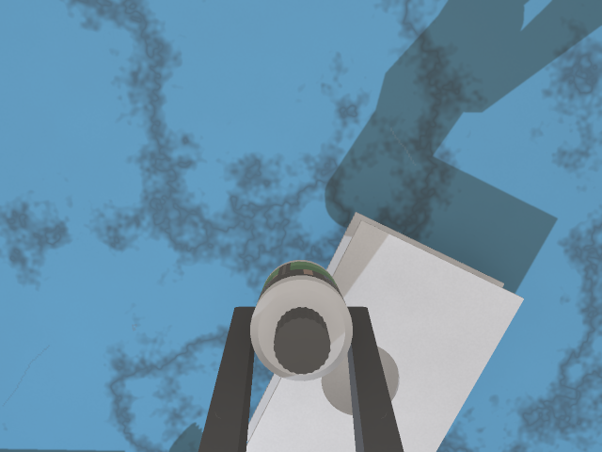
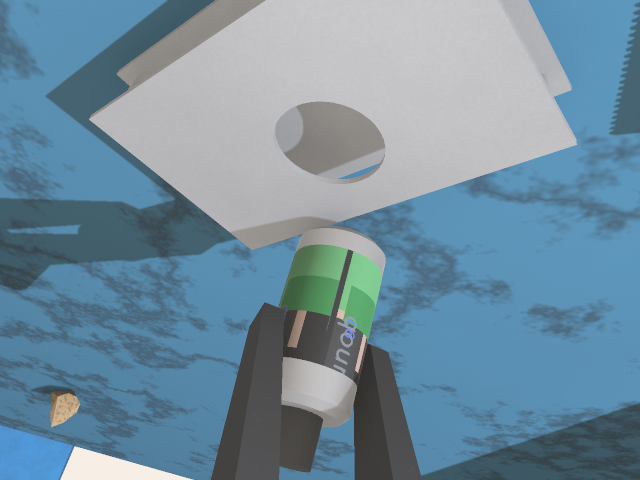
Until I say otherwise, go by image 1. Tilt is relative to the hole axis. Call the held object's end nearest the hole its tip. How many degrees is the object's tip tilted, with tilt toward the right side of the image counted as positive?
-2°
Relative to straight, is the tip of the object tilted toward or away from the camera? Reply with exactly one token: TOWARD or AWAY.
AWAY
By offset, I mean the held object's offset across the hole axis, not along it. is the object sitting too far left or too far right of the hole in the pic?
too far left
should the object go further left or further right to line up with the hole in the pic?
further right
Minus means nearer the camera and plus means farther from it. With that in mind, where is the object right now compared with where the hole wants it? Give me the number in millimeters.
-32 mm
